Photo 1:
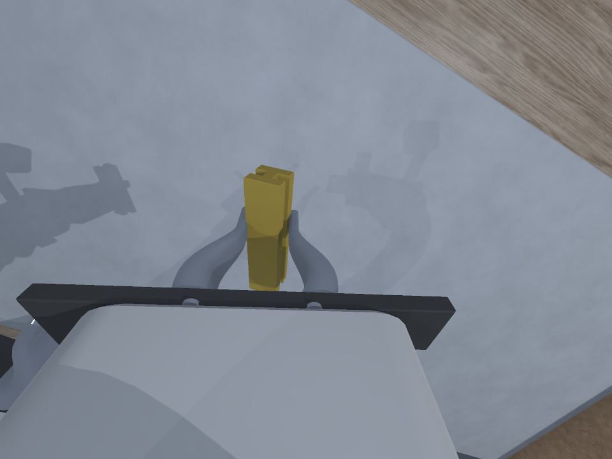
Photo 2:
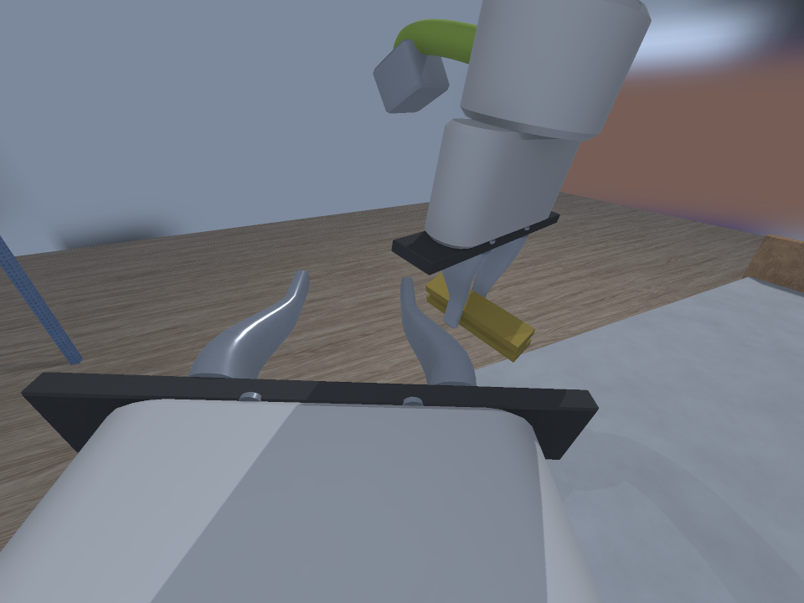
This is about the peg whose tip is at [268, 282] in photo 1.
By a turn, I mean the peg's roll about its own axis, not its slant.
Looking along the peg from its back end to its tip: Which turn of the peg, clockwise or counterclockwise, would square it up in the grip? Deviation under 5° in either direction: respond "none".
Counterclockwise
